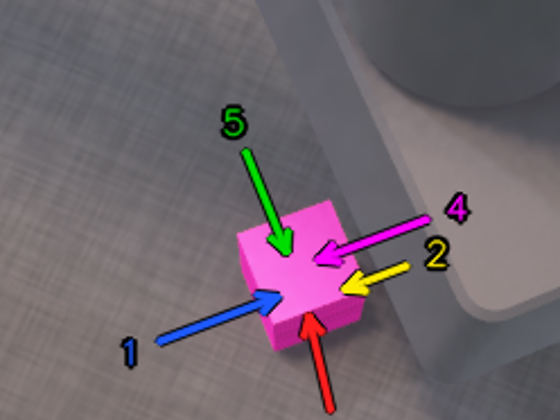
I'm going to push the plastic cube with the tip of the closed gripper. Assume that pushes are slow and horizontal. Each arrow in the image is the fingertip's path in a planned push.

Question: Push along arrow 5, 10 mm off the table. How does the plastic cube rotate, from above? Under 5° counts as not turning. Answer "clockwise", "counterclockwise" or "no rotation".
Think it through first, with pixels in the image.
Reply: The push goes from (245, 151) to (286, 251).
In the image, it goes mostly down.
The center of mass is at (301, 279). Projected to the push's height, it's at (300, 284).
The push's line passes through the center of mass.
Pushing down, through the center of mass, slides it with almost no turn.
Answer: no rotation
